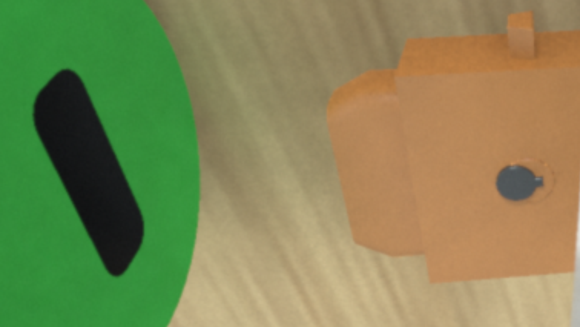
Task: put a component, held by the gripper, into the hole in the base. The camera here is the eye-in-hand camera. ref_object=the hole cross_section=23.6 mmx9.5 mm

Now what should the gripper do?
Twist the component 5° anticlockwise, as seen from its rear end. Move the component 0.6 mm toward the top of the picture and 3.4 mm toward the viewer. Then guide it straight in.
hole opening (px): [94, 176]
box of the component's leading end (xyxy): [324, 83, 365, 251]
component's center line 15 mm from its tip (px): [481, 160]
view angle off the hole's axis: 61°
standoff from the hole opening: 25.0 mm
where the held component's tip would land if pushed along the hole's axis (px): [113, 181]
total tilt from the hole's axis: 1°
